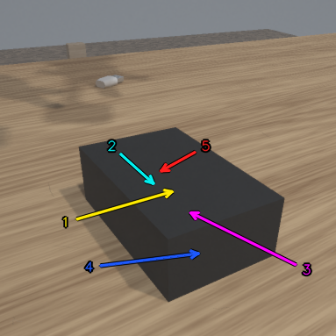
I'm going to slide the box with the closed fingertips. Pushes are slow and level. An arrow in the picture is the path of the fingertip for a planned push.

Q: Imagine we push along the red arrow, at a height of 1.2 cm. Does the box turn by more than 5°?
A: Yes.
